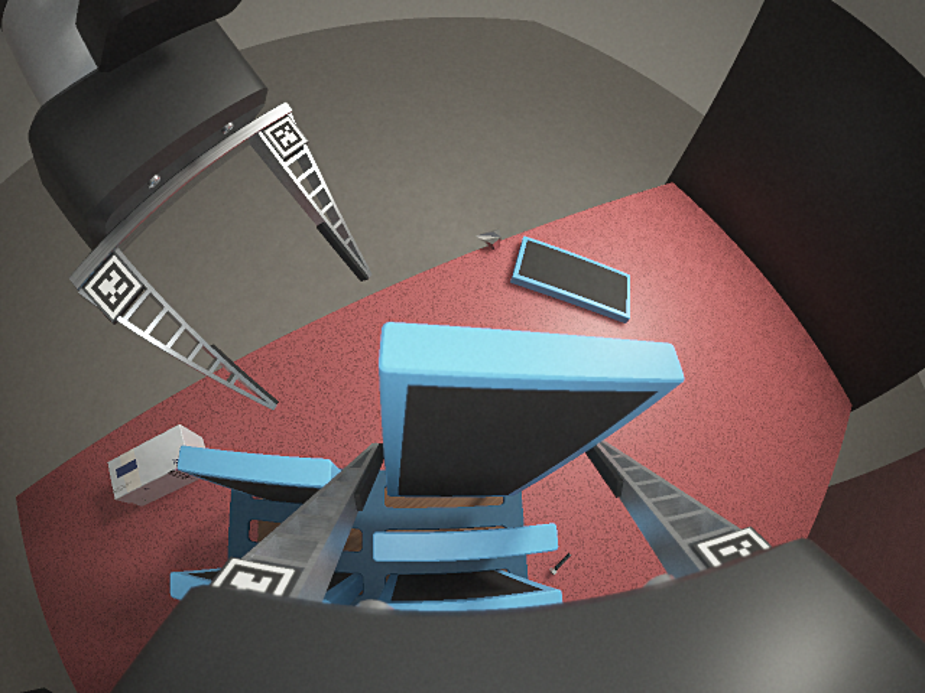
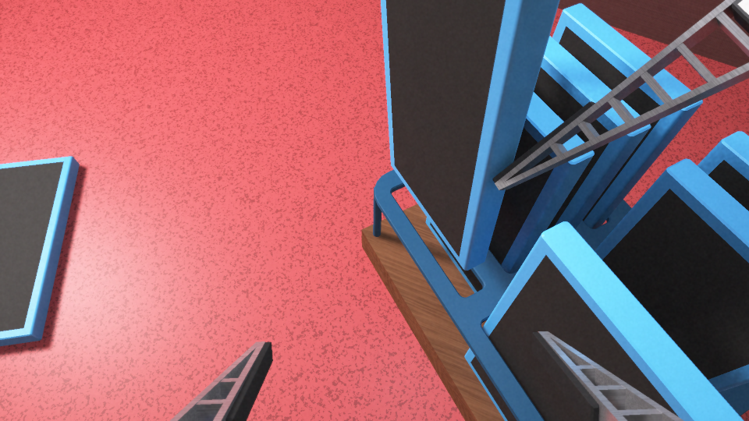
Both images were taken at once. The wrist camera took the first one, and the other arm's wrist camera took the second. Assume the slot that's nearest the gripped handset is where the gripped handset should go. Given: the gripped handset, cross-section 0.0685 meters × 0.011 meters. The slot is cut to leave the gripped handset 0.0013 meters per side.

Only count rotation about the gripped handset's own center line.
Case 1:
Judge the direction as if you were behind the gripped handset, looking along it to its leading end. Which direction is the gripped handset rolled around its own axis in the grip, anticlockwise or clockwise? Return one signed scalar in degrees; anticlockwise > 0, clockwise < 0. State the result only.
1

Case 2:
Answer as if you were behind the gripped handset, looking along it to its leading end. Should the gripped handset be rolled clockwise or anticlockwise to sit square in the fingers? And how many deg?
1 degree clockwise

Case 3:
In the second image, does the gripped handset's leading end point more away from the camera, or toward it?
Away

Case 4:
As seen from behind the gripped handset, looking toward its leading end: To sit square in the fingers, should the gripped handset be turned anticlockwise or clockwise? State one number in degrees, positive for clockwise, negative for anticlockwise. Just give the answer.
1

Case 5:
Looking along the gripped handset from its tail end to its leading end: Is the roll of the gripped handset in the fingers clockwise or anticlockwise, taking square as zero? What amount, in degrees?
1 degree anticlockwise
